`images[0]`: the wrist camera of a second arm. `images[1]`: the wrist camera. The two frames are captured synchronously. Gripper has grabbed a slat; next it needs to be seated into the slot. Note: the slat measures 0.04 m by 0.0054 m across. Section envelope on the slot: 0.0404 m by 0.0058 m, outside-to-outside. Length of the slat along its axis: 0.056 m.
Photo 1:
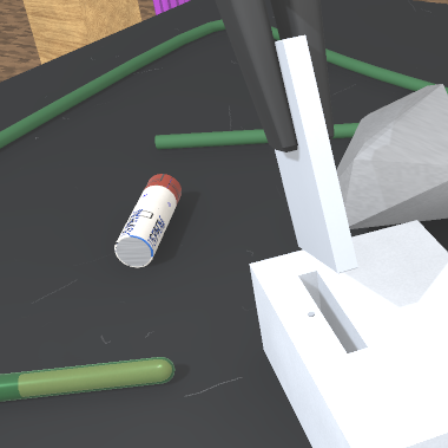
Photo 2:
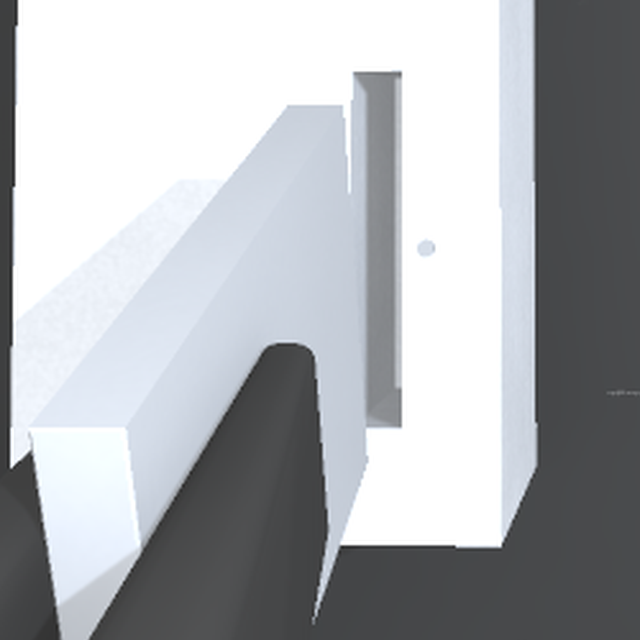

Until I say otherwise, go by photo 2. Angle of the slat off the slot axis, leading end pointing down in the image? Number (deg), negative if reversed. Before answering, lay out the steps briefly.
Leading end at (330, 290)
10 mm back along its center line: (306, 338)
If it were straight, that would be at (301, 303)
The difference has a component of 35.8 px down in the image
At about 10.72 px/mm, that's 35.8 / 10.72 = 3.3 mm
Its tail end leans asin(3.3 / 10) = 19° that way, so its leading end points up in the image
Answer: -19
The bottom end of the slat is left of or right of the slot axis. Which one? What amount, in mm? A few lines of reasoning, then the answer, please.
Leading end at (330, 290), slot at (376, 248)
Gap along the axis ≈ 15.5 mm
Pushed straight in, it lands at (367, 272)
Its miss has a component of 8.5 px left
Scale that way ≈ 8.73 px/mm
Offset = 8.5 / 8.73 = 1.0 mm
Answer: 1.0 mm left
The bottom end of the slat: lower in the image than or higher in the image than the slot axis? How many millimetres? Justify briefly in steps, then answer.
Leading end at (330, 290), slot at (376, 248)
Gap along the axis ≈ 15.5 mm
Pushed straight in, it lands at (367, 272)
Its miss has a component of 23.6 px down in the image
Scale that way ≈ 8.86 px/mm
Offset = 23.6 / 8.86 = 2.7 mm
Answer: 2.7 mm lower
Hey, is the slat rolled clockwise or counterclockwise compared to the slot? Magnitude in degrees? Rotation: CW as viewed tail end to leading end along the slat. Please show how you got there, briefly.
Across its leading end, its midline runs from (303, 290) to (357, 290)
Matched to the slot, that would run from (303, 290) to (357, 289)
So it's rolled about 1° clockwise
Answer: 1° clockwise
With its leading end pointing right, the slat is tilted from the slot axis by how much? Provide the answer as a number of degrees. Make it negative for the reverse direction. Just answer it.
-2
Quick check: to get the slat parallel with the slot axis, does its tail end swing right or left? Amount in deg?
2° left
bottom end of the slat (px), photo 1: (326, 256)
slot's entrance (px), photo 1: (330, 309)
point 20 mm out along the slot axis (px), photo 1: (324, 247)
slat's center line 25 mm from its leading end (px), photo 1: (304, 165)
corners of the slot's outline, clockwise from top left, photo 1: (297, 275), (316, 270), (368, 347), (347, 353)
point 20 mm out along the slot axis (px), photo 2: (327, 268)
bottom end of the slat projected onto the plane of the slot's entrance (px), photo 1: (330, 303)
